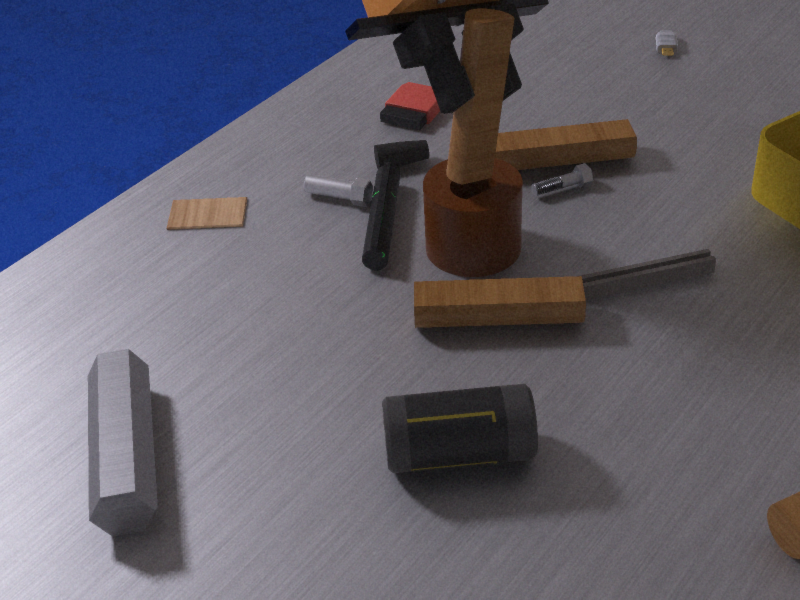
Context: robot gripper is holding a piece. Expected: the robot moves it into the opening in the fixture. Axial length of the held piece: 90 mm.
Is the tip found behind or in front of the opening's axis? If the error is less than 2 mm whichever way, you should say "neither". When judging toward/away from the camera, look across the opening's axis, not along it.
In front

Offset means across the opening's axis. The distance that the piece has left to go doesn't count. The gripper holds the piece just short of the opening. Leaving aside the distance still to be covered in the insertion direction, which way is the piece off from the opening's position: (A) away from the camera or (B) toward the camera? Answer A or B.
B

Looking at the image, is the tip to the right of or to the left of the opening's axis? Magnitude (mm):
Left, 2.3 mm

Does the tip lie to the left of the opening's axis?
Yes

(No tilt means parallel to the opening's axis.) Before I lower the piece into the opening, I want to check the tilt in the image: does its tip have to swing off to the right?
Yes

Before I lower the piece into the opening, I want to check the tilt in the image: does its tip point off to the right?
No

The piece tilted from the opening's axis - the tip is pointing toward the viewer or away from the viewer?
Toward

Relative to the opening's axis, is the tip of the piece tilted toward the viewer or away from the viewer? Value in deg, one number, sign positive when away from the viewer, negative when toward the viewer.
-9

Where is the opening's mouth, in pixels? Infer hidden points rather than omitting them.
[473, 186]

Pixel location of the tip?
[469, 175]

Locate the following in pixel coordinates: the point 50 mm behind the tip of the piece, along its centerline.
[480, 90]

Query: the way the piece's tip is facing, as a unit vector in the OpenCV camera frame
[-0.09, 0.86, 0.51]

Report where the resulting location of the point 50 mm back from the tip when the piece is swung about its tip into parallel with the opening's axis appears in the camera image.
[468, 96]

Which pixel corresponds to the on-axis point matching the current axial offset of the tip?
[473, 172]
